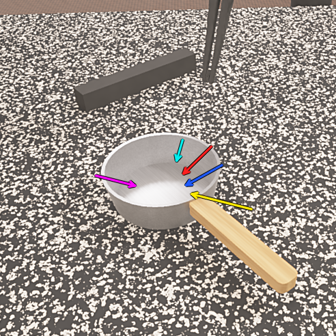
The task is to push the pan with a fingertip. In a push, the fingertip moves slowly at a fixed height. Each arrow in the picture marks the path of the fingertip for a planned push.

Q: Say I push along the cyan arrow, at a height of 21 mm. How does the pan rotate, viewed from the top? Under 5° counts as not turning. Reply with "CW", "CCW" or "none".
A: none
